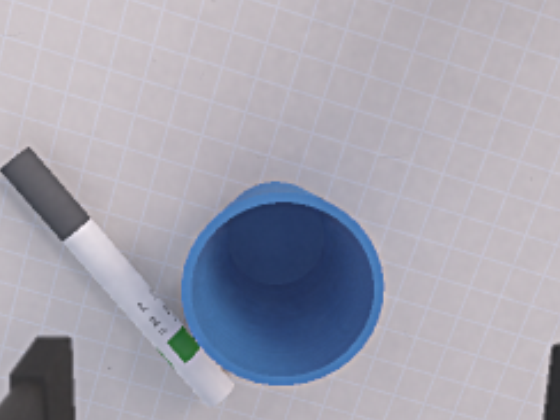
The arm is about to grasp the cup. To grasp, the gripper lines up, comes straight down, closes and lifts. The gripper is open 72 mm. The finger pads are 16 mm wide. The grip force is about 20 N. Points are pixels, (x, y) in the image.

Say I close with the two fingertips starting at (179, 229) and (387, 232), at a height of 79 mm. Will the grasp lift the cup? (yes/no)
yes
